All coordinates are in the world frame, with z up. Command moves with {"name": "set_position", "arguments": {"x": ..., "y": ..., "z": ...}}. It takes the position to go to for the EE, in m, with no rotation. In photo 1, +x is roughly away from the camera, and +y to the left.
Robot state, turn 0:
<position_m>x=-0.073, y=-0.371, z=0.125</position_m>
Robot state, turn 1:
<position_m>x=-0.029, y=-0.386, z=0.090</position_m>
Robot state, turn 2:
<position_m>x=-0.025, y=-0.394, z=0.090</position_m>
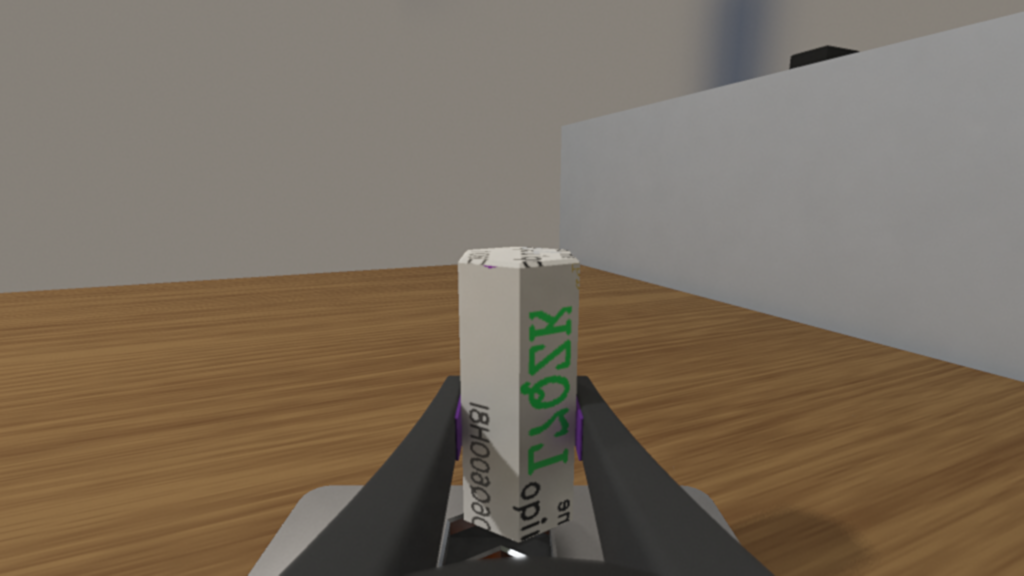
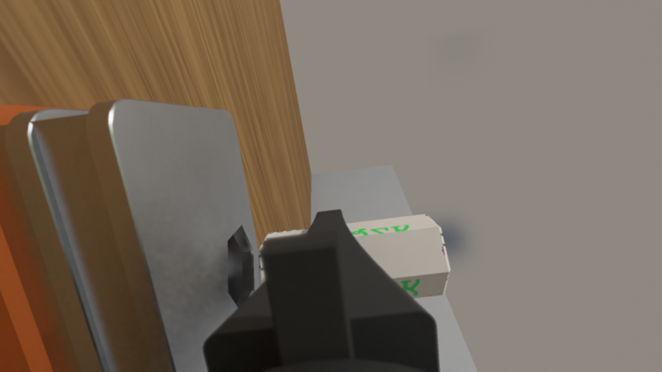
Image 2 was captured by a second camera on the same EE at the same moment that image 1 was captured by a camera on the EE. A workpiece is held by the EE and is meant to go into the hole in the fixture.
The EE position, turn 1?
x=-0.029, y=-0.386, z=0.090
